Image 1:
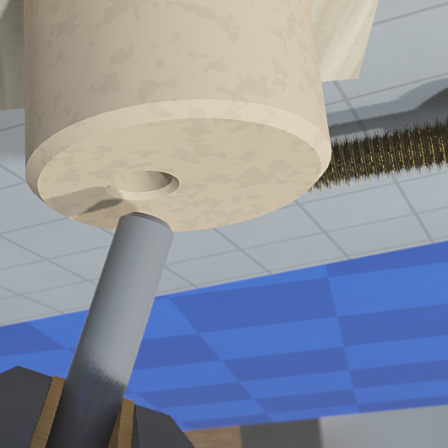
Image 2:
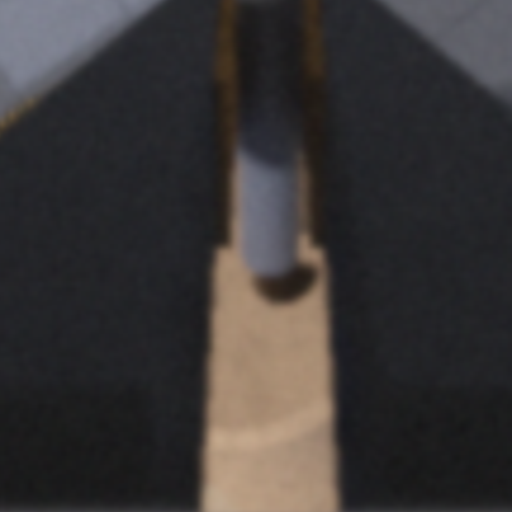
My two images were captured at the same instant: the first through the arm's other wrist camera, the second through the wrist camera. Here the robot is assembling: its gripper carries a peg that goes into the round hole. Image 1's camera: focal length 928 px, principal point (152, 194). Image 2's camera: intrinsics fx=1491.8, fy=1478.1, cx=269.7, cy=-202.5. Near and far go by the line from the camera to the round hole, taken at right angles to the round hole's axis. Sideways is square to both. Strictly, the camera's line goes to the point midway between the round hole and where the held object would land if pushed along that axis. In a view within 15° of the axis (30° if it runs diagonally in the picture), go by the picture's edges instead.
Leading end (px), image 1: (148, 220)
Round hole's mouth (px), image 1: (142, 186)
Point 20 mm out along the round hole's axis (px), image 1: (152, 353)
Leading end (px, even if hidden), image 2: (270, 255)
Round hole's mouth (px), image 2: (287, 268)
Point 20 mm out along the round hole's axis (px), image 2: (223, 178)
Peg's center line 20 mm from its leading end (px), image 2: (270, 132)
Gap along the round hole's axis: 4.6 mm
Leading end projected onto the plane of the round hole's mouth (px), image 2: (284, 274)
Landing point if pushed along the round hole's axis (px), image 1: (146, 183)
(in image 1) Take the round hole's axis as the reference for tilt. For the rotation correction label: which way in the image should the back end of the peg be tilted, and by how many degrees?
Right, 21°
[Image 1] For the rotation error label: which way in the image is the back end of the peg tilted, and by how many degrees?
Left, 21°
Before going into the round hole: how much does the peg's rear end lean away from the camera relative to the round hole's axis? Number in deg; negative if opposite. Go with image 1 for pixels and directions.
5
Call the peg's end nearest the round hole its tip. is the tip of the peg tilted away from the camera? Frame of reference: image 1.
no
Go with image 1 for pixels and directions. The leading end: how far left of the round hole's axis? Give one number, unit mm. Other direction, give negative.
-0.5
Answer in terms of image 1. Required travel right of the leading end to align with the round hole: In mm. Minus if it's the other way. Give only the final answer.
-0.5
